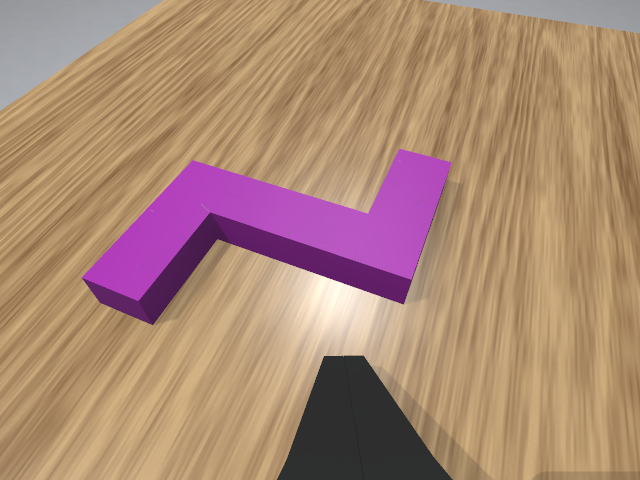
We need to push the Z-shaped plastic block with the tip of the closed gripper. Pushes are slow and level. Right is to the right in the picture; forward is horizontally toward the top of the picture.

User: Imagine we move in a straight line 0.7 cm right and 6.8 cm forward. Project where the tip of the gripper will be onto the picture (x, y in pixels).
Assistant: (353, 217)

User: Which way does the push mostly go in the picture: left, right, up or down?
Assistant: up

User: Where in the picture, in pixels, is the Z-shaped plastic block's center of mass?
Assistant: (290, 226)

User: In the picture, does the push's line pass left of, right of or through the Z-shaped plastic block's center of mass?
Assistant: Right of it

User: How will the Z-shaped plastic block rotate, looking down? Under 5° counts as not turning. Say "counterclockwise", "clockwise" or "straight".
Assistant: counterclockwise
